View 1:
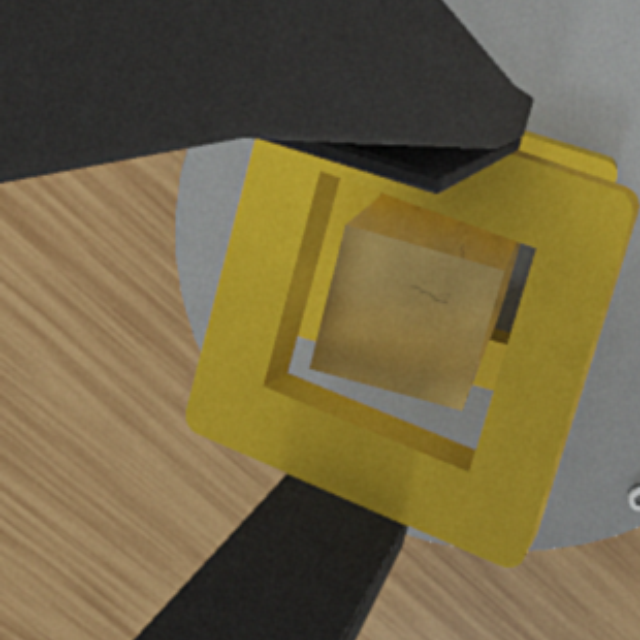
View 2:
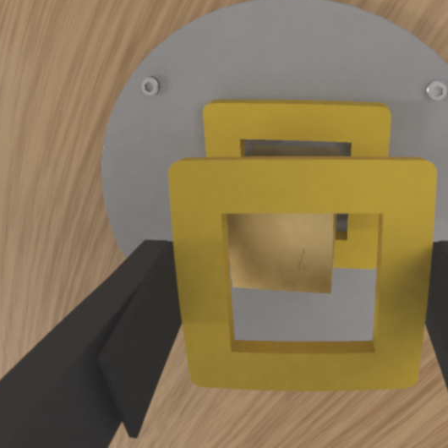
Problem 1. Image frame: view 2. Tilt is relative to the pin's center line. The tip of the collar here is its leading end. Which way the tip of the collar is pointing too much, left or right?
It points too much to the left.
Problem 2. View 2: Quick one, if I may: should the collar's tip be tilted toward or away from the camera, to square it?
Toward
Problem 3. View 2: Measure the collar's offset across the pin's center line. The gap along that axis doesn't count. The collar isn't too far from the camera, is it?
Yes, it is.
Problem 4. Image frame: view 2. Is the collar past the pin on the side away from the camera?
Yes
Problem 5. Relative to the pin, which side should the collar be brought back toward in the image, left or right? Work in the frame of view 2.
Left
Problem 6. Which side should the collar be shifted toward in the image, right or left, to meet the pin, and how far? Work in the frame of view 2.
Left, 6.9 mm
